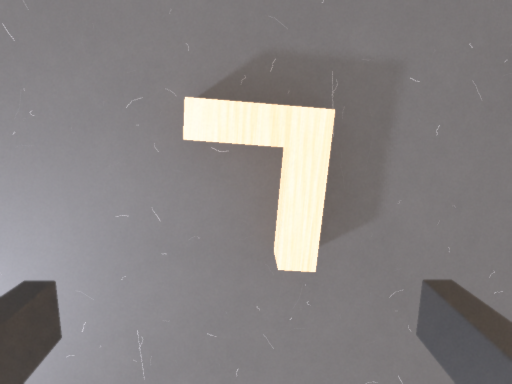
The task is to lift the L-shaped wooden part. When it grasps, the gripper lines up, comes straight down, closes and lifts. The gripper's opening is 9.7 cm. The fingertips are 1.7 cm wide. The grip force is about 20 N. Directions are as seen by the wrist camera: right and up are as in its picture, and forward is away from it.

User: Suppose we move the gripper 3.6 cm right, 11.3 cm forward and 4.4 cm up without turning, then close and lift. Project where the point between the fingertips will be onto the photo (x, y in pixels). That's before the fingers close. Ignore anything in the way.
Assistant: (309, 171)

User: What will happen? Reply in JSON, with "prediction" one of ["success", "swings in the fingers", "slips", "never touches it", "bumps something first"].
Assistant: {"prediction": "never touches it"}

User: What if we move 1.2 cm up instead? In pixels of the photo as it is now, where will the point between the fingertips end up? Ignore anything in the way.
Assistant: (242, 265)

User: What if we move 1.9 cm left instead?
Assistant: (173, 309)

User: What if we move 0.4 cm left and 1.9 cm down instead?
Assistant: (226, 381)

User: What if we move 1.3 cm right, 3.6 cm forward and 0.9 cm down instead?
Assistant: (280, 301)
